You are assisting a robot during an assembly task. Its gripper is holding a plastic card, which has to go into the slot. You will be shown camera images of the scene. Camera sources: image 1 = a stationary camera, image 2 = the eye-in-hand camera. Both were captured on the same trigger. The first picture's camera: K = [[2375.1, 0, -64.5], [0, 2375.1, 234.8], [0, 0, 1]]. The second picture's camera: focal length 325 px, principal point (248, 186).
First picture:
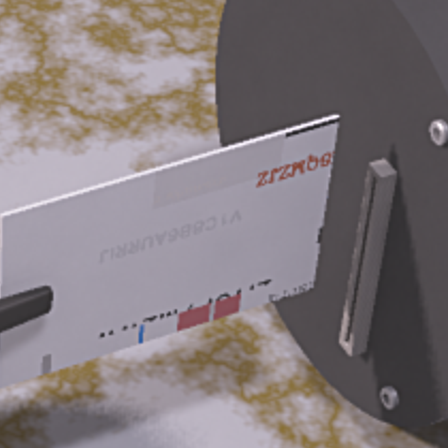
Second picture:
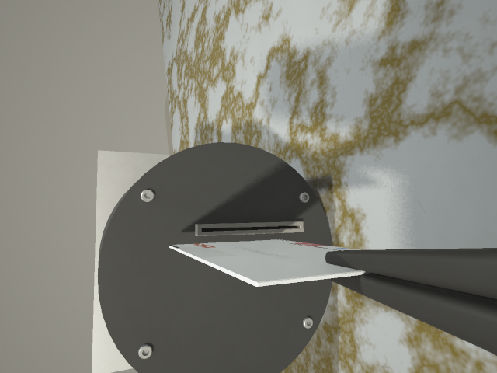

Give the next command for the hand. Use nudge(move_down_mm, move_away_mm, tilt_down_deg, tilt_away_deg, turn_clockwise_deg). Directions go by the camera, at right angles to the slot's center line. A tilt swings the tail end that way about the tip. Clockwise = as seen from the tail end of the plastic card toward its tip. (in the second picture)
nudge(-8.4, 16.2, 0, 0, 0)
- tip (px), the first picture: (325, 204)
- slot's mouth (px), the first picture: (359, 263)
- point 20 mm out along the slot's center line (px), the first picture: (287, 285)
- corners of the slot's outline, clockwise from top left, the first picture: (371, 178), (375, 181), (347, 343), (344, 339)
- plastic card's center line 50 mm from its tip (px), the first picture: (139, 261)
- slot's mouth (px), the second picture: (254, 228)
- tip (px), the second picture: (228, 242)
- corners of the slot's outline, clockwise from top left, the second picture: (203, 228), (298, 225), (298, 228), (203, 231)
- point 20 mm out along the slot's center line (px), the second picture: (273, 230)
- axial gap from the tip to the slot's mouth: 8.4 mm
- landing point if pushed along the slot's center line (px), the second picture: (222, 241)
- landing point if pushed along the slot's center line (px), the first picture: (355, 194)
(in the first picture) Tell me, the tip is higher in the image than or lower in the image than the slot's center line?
higher
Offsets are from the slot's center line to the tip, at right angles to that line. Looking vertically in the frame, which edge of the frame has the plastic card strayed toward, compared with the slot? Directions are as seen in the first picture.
The top edge
